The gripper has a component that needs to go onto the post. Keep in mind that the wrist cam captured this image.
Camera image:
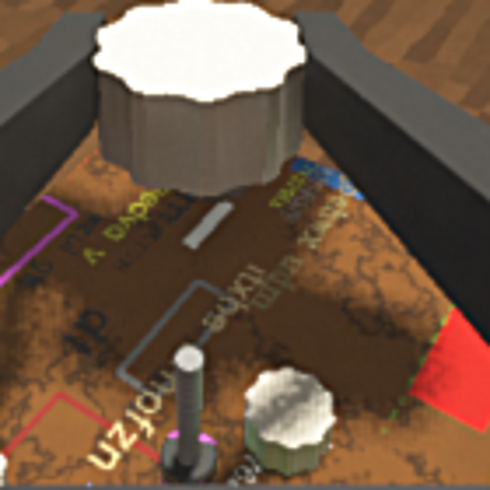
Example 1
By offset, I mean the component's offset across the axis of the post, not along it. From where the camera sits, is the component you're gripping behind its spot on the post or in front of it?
In front
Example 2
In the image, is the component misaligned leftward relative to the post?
No
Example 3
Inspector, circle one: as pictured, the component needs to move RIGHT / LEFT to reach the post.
Left
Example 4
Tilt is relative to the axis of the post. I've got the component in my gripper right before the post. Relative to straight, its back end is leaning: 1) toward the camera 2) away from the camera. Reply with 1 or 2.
2
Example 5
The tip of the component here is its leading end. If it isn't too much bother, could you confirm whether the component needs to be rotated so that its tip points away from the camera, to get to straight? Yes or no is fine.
Yes
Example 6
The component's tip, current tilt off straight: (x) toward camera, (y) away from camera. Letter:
x
